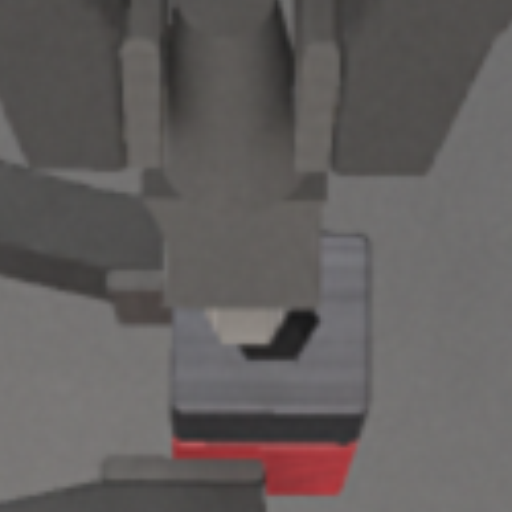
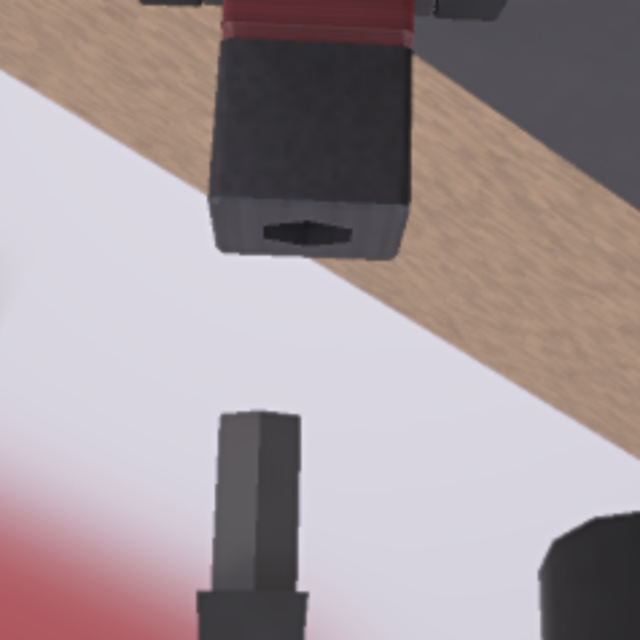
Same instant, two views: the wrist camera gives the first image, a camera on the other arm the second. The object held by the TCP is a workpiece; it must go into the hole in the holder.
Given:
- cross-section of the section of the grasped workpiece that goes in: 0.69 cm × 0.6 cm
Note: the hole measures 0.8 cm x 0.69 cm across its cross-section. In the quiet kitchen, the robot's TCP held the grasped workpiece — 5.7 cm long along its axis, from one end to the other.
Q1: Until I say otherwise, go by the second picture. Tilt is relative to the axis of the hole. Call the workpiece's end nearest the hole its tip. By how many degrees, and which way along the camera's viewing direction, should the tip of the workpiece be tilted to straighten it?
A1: 2° toward the camera
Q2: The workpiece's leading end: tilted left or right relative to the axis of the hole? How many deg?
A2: Left, 1°
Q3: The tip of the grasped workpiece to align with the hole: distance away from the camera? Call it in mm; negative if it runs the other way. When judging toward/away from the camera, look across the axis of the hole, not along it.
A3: 2
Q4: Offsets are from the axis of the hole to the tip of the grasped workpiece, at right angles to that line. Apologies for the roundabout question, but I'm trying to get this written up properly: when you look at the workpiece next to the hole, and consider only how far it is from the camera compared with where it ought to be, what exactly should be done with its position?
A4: Move it farther from the camera
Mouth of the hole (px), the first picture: (271, 319)
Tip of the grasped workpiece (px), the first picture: (245, 305)
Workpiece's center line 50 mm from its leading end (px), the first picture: (229, 45)
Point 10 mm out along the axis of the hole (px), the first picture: (276, 286)
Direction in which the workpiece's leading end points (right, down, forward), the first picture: [-0.01, 0.36, 0.93]
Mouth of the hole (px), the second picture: (307, 234)
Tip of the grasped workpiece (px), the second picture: (260, 418)
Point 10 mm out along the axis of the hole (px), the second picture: (301, 363)
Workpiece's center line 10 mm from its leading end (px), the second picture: (255, 564)
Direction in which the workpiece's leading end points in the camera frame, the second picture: [0.01, -0.89, 0.45]
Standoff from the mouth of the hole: 14 mm
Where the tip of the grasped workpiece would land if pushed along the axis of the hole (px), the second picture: (272, 224)
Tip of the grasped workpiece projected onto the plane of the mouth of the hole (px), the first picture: (242, 352)
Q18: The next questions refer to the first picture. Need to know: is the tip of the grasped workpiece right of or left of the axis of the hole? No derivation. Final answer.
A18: Left
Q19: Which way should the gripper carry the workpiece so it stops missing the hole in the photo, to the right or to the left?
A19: It should carry it to the right.
